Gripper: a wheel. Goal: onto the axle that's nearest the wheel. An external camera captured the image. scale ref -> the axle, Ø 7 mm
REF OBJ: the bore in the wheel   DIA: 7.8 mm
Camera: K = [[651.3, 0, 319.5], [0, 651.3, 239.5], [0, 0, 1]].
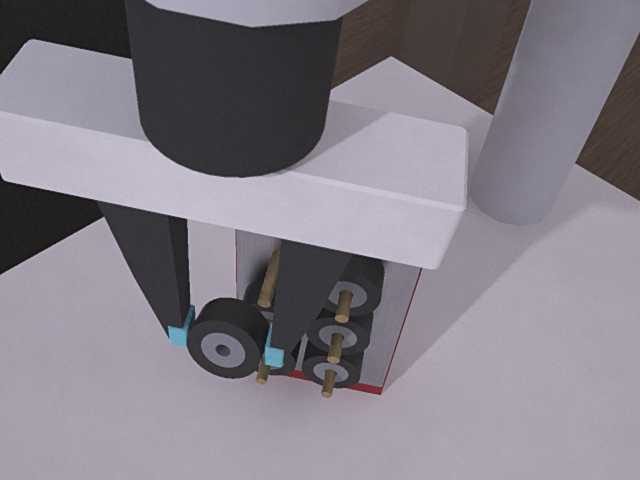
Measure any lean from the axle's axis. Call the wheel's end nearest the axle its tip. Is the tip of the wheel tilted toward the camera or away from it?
away
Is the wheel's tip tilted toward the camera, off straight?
No.
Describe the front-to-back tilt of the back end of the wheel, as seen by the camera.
Leaning toward the camera
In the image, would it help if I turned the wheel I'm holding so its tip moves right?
No
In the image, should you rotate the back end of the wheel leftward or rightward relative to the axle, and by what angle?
Rightward, 6°
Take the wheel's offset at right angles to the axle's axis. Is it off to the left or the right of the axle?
left
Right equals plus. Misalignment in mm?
-11 mm
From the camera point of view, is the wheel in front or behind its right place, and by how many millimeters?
Behind, 3 mm
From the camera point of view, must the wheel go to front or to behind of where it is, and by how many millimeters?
To front, 3 mm
